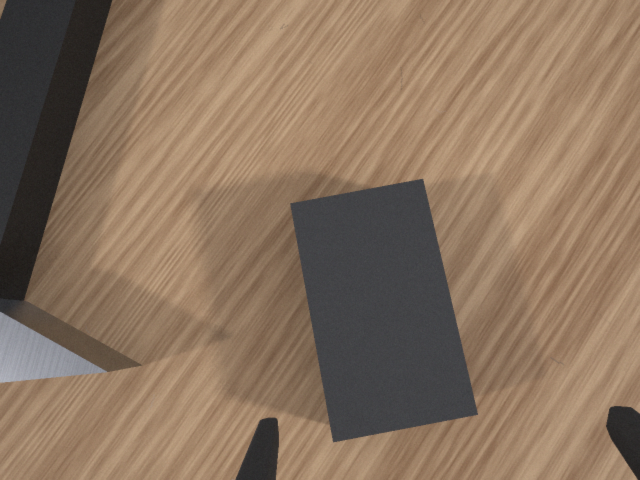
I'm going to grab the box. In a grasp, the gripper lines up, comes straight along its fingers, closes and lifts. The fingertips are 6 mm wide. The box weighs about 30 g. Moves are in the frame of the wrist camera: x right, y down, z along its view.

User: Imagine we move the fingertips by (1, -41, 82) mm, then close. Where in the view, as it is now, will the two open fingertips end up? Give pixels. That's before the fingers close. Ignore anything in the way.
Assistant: (301, 221) and (472, 214)

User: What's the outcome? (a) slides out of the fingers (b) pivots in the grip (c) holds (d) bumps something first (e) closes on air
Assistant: e

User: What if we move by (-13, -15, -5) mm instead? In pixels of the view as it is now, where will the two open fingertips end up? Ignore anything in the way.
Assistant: (200, 350) and (549, 338)

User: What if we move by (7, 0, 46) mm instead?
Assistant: (317, 364) and (534, 356)

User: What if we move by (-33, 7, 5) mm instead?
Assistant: (108, 457) and (418, 448)
